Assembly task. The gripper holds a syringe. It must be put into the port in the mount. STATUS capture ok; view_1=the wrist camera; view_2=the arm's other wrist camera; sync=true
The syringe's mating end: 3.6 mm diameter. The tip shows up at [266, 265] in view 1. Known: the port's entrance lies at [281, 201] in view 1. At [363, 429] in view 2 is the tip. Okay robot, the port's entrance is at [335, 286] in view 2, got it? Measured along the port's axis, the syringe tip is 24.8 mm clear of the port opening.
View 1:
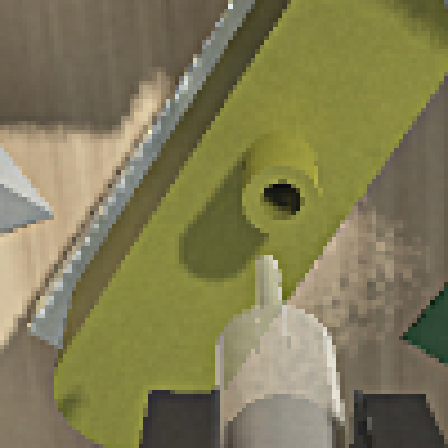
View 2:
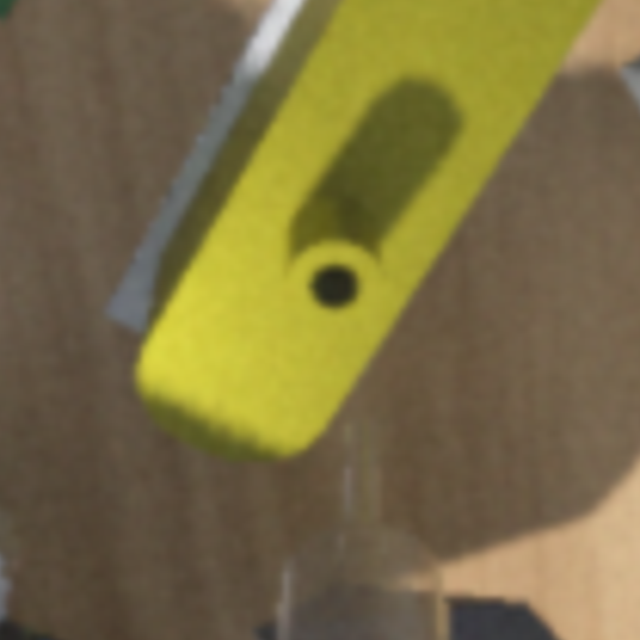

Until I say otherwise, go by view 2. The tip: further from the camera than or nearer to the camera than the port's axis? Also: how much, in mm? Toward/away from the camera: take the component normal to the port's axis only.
further, 2.5 mm
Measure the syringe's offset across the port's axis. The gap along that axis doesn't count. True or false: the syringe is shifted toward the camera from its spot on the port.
False
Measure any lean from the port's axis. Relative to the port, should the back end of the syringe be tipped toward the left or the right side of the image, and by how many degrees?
Toward the right side, 2 degrees
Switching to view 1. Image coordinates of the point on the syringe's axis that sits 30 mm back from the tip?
[276, 388]
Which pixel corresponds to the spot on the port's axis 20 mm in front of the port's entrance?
[283, 266]
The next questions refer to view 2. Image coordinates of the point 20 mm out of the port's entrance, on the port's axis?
[338, 382]
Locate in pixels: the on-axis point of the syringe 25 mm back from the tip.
[363, 599]
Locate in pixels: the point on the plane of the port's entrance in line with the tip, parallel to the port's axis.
[355, 305]
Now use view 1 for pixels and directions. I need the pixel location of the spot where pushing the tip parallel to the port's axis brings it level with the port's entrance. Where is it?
[265, 184]
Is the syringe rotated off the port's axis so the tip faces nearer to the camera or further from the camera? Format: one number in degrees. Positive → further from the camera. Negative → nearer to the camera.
+1
